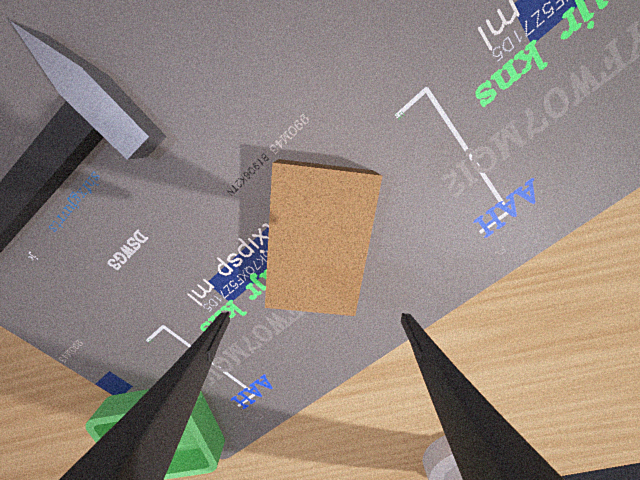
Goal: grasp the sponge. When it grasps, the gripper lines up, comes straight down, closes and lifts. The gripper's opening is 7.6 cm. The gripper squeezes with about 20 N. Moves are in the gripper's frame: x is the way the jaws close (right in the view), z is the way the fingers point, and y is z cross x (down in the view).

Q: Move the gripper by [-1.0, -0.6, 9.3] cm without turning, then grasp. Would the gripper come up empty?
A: Yes
